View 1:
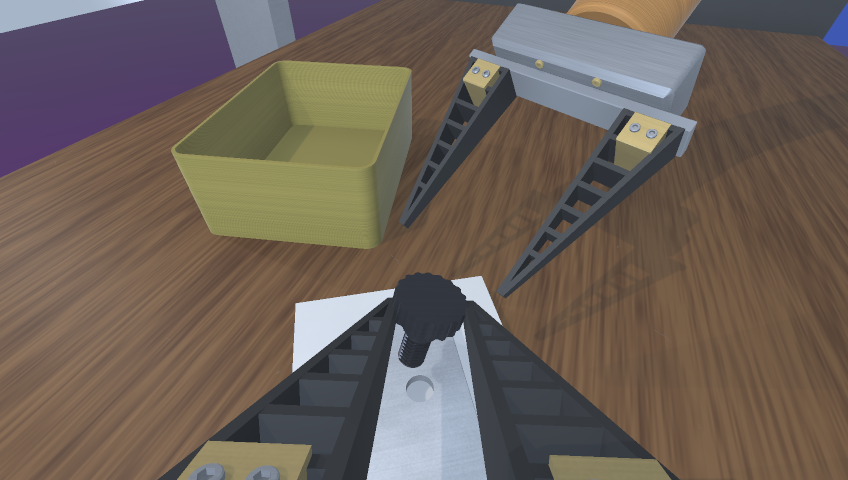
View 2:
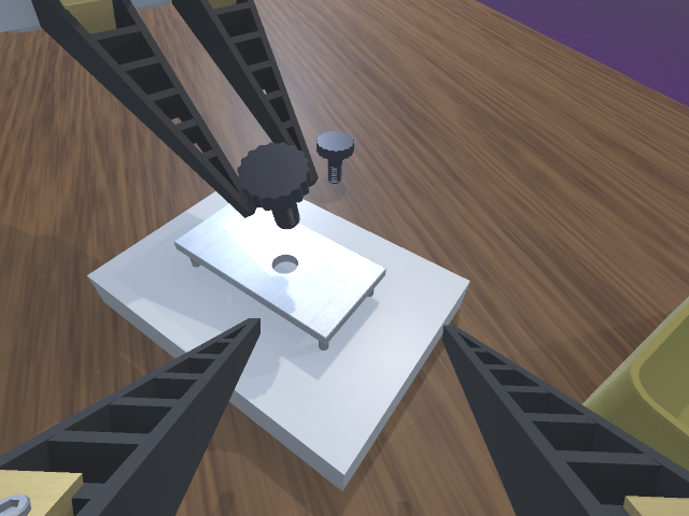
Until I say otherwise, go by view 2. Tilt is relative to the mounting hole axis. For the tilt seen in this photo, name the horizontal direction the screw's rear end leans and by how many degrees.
Left, 6°

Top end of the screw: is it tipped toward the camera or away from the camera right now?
toward

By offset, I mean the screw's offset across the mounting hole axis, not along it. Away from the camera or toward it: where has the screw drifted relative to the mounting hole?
Away from it

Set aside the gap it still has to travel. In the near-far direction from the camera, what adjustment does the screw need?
Move it nearer the camera.

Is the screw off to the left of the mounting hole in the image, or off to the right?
It's off to the right.
